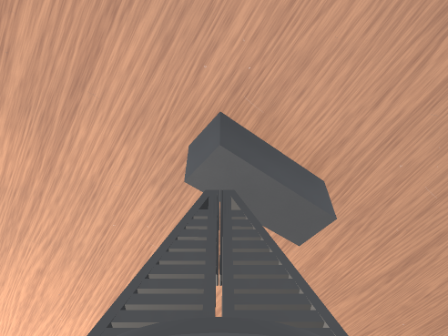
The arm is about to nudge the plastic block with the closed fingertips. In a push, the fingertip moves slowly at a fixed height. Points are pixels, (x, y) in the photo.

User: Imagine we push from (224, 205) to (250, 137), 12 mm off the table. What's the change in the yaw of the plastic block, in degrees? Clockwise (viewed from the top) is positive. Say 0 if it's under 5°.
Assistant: 35
